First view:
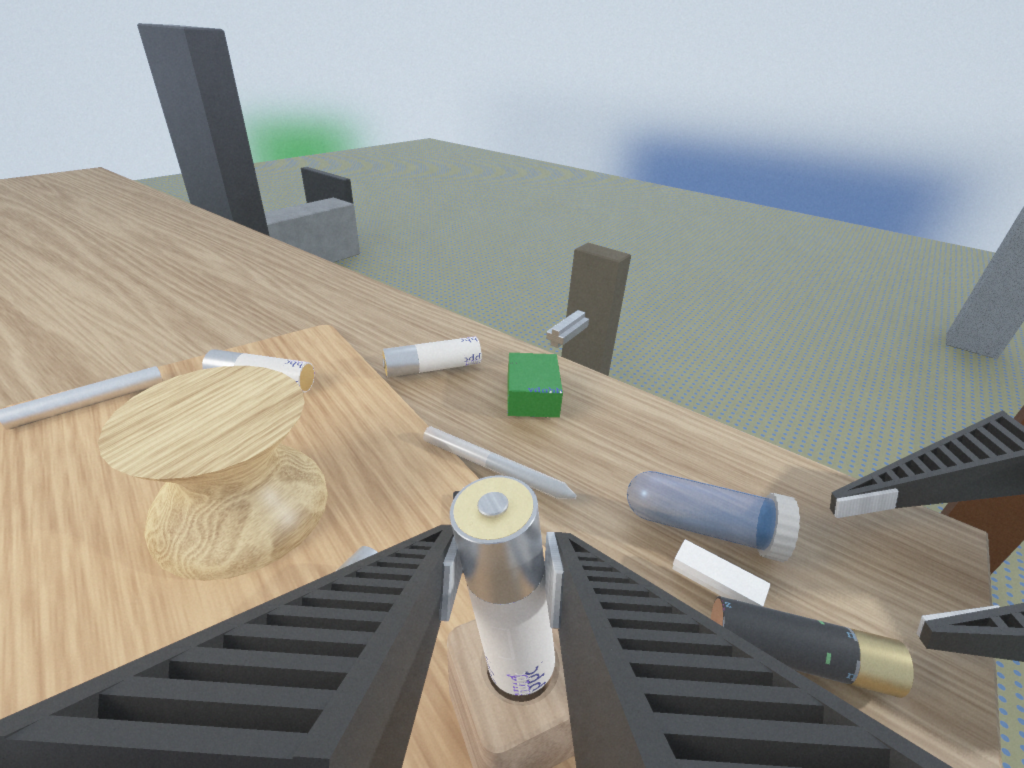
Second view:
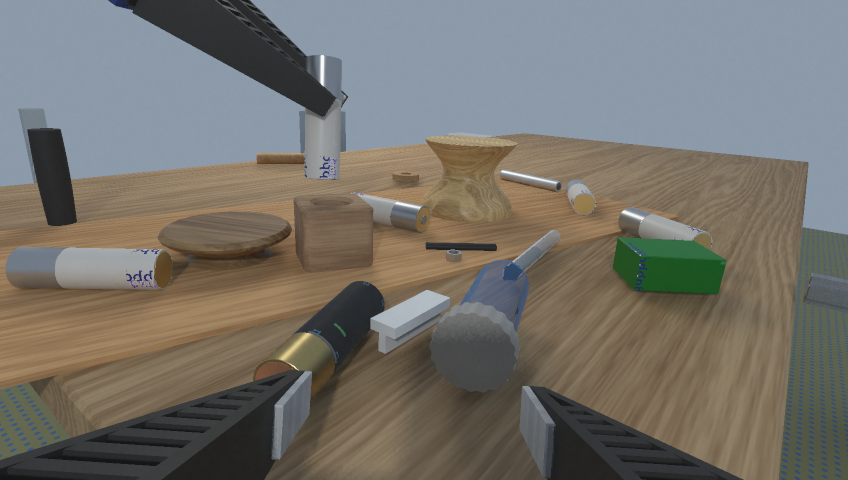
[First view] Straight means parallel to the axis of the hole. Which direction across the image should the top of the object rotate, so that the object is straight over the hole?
Right

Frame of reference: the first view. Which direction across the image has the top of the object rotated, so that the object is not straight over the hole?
Left

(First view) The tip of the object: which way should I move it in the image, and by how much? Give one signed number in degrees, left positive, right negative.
9°

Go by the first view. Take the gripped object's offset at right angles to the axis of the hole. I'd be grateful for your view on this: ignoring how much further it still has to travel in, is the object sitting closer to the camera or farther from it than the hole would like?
closer

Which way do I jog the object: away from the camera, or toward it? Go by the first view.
away
